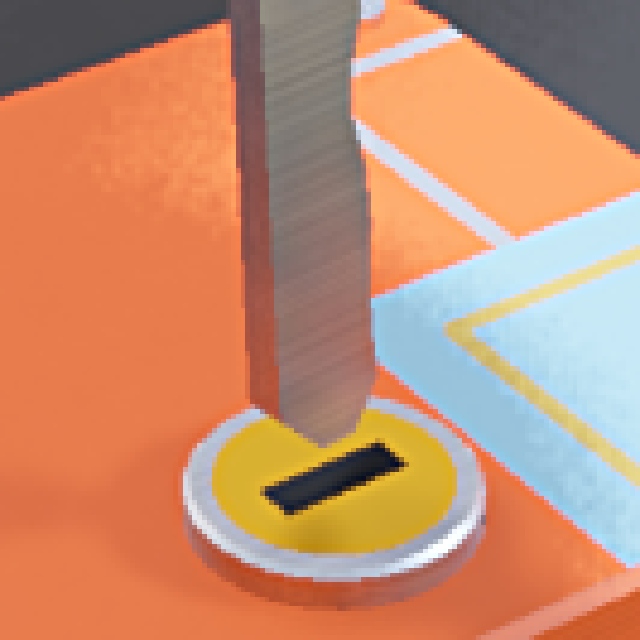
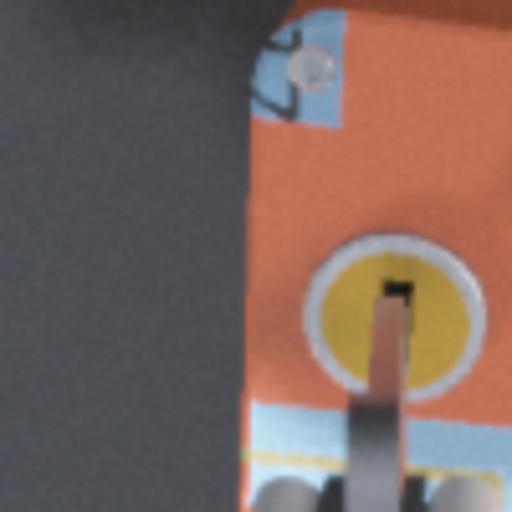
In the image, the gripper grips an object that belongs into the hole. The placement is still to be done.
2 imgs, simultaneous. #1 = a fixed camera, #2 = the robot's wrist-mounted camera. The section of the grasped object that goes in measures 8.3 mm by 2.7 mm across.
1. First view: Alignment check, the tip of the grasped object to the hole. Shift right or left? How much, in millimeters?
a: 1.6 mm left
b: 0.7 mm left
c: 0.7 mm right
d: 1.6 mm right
c
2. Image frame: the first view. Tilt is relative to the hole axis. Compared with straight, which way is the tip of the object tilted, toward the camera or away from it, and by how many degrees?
Toward the camera, 3.7°
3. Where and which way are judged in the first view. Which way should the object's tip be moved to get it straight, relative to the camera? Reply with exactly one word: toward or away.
away
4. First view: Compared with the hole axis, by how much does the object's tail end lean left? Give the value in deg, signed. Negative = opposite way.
2.5
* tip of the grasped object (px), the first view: (322, 430)
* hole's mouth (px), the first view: (334, 478)
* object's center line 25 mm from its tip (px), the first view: (305, 41)
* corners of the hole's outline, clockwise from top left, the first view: (257, 491), (379, 440), (409, 466), (287, 518)
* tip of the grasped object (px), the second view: (392, 328)
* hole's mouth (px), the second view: (395, 322)
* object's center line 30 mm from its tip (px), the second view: (385, 460)
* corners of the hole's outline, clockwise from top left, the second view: (381, 278), (414, 282), (408, 365), (377, 362)
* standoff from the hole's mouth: 3.7 mm
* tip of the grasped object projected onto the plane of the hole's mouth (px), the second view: (396, 314)
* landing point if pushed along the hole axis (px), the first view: (322, 483)
